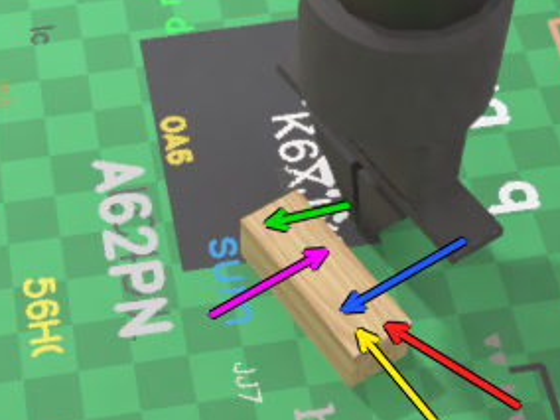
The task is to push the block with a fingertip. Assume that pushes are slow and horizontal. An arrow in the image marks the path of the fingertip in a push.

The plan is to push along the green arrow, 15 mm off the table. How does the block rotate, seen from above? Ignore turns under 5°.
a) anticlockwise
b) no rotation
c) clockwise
a
